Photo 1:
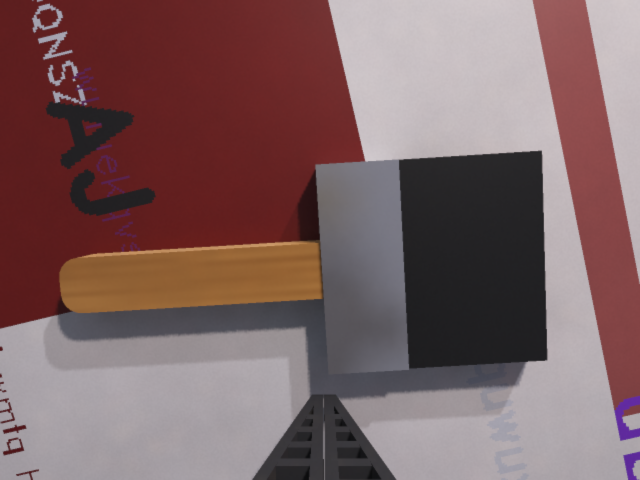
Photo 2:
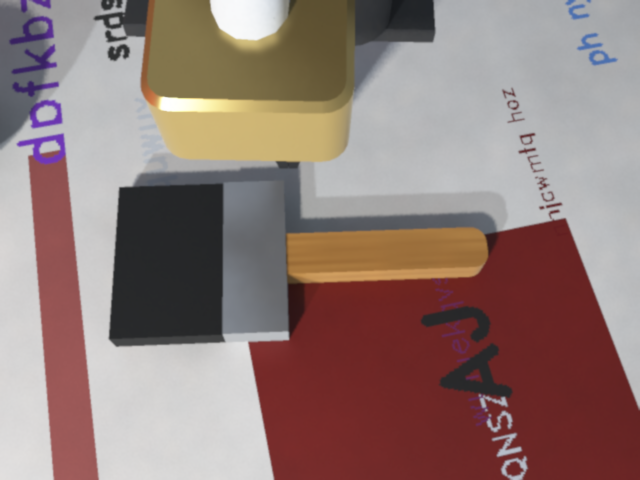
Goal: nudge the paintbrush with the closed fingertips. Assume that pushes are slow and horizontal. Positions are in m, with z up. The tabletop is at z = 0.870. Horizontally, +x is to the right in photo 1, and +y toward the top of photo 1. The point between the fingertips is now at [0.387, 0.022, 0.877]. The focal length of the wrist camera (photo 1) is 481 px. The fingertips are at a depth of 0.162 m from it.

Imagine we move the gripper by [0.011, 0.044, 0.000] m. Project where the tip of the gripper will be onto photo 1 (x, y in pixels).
[357, 272]

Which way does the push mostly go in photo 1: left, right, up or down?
up

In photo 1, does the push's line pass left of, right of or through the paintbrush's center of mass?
Through it

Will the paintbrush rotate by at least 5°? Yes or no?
No

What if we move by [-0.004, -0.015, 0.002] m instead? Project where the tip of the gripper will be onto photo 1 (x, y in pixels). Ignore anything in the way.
[310, 446]

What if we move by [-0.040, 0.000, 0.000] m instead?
[203, 399]
